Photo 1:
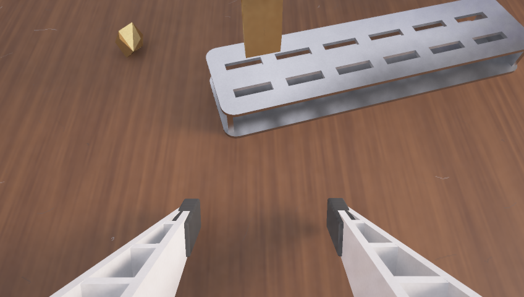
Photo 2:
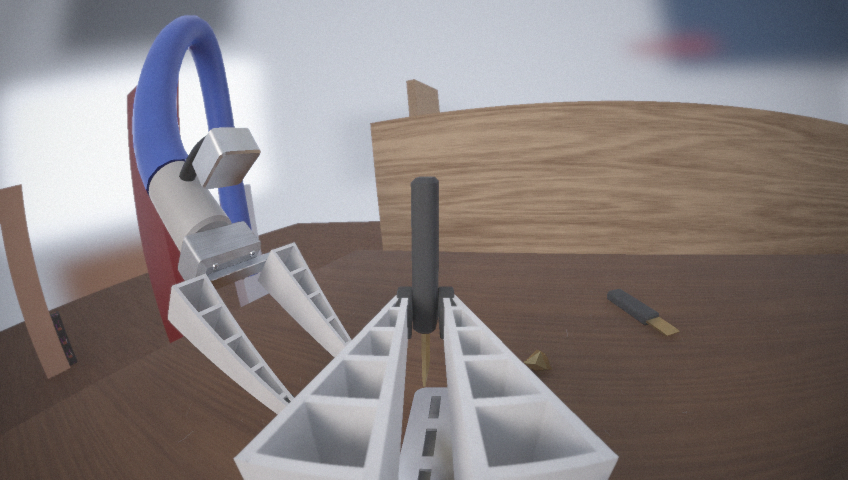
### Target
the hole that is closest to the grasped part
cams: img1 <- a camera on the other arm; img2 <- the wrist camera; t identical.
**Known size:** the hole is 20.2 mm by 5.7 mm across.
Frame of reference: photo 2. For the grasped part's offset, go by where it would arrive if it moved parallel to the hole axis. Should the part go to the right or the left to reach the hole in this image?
The right
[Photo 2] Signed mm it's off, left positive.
3.0 mm
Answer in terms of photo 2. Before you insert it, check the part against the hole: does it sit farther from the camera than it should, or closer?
Closer
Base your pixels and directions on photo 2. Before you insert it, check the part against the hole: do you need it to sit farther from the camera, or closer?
Farther
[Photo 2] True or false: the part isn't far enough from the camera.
True
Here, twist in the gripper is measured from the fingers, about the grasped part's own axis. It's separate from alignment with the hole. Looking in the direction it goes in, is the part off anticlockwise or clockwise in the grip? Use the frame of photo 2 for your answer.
clockwise
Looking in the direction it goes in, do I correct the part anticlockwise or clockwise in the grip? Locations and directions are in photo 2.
anticlockwise
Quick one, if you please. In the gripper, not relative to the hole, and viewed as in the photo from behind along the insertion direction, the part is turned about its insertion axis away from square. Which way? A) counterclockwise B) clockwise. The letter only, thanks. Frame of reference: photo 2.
B
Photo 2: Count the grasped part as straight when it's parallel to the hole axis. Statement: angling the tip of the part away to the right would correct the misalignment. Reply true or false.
true
